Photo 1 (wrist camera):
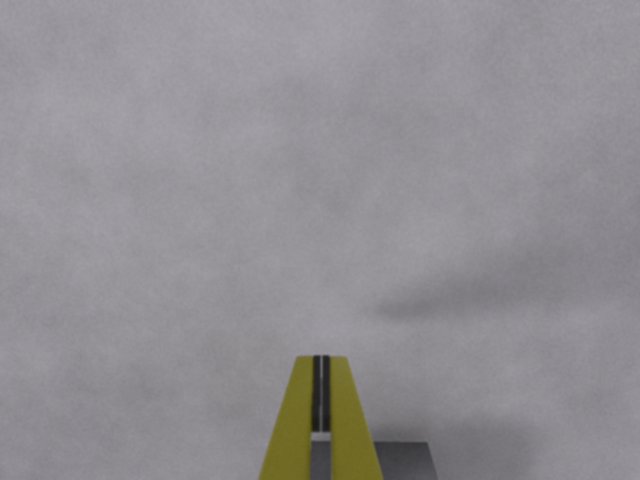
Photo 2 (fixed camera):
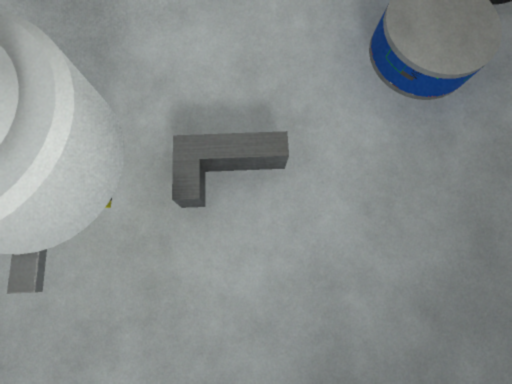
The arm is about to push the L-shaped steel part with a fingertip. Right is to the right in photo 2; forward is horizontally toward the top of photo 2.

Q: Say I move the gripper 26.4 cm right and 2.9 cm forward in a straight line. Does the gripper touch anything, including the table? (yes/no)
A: yes
